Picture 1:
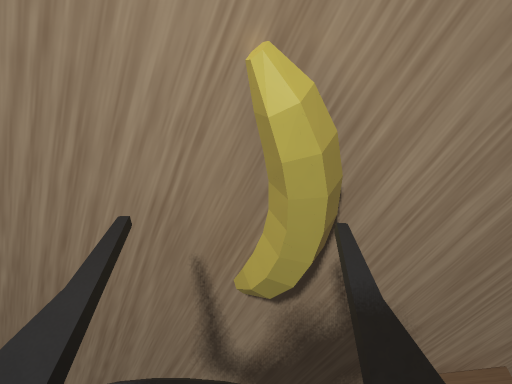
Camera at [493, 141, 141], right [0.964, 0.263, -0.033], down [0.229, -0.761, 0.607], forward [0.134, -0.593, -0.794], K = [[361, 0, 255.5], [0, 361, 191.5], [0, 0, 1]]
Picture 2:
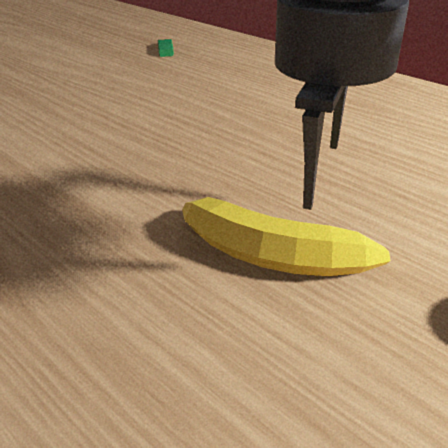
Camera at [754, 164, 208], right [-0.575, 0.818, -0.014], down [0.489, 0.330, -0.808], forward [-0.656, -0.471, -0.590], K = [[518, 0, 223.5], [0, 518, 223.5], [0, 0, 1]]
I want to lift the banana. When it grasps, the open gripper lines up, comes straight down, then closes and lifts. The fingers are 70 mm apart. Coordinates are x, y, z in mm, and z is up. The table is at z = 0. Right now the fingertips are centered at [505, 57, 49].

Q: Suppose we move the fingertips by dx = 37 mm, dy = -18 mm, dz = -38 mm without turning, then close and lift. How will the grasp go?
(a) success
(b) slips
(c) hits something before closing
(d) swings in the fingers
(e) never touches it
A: a

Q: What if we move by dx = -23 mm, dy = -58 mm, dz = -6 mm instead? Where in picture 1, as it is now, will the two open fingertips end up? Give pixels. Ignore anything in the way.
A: [74, 293] and [231, 299]

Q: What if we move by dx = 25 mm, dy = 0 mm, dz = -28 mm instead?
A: [211, 187] and [381, 192]

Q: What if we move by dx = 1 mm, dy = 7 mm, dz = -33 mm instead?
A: [159, 153] and [333, 158]

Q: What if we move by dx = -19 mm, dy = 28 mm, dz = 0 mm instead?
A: [69, 137] and [310, 144]

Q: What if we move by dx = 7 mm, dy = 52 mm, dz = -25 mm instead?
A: [187, 54] and [410, 59]

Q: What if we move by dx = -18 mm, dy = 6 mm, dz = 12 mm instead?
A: [58, 220] and [291, 227]
